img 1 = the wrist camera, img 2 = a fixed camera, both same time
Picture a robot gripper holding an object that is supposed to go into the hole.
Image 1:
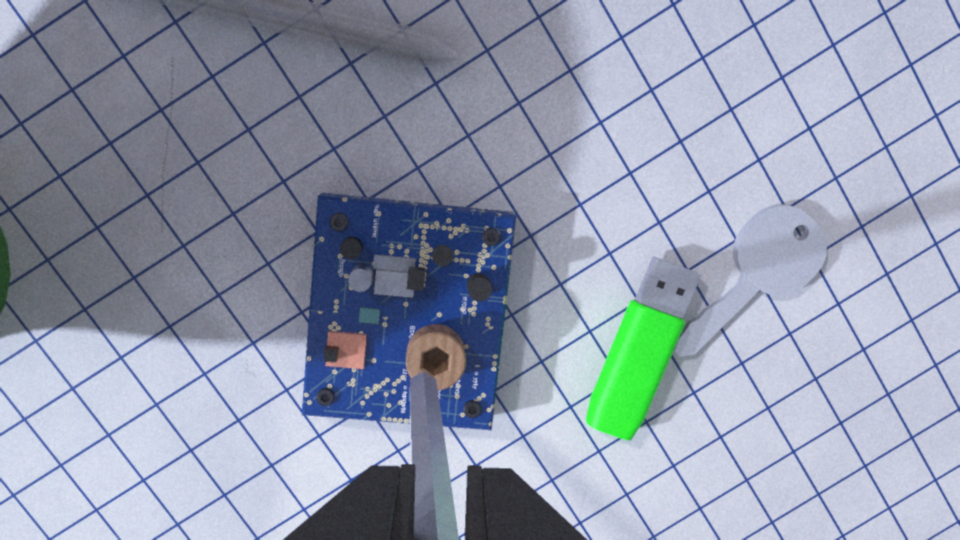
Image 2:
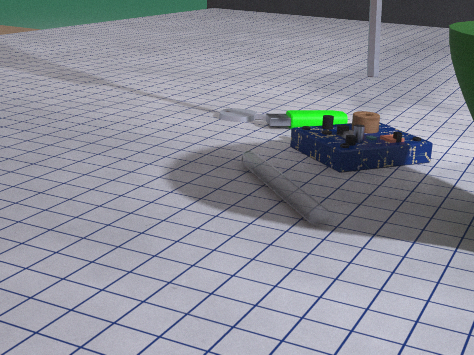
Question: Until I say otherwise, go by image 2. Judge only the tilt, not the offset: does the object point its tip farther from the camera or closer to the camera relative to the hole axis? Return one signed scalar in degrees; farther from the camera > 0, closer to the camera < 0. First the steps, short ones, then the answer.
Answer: If it were straight, the object would be seen about 81° from end-on
It's seen about 81° from end-on
Its tail end leans 81 - 81 = 0°
=> 0
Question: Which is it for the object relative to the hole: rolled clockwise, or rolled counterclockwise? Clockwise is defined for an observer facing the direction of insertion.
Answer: counterclockwise
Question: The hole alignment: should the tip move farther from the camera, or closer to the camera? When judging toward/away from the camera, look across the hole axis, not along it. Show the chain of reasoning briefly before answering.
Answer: Image 2: tip at (372, 76), hole at (366, 114)
Image 1: tip at (422, 385), hole at (435, 362)
Let g be the gap along the axis, d the offset away from image 2's camera, and s the offset to the right in image 2
s ≈ 1.2 mm
In image 2 it looks 18.9 mm out along the axis: 0.98 g + 0.21 d = 18.9
In image 1 it looks -2.8 mm across the axis (right is positive): 0.74 d - 0.68 s = -2.8
Solving: g = 19.9 mm, d = -2.7 mm
=> farther
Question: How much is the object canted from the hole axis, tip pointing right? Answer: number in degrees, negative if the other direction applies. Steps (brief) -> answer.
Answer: Tip at (372, 76)
30 mm back along its center line: (375, 15)
If it were straight, that would be at (378, 15)
The difference has a component of 3.2 px left
At about 2.09 px/mm, that's 3.2 / 2.09 = 1.5 mm
Its tail end leans asin(1.5 / 30) = 3° that way, so its tip points right
=> 3
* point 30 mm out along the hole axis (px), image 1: (436, 406)
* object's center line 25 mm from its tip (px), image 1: (425, 425)
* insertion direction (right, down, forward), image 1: [-0.06, -0.17, 0.98]
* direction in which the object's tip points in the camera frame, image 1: [-0.09, -0.13, 0.99]
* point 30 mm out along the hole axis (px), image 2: (372, 55)
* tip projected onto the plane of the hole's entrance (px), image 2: (368, 115)
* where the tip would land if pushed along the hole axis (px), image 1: (423, 358)
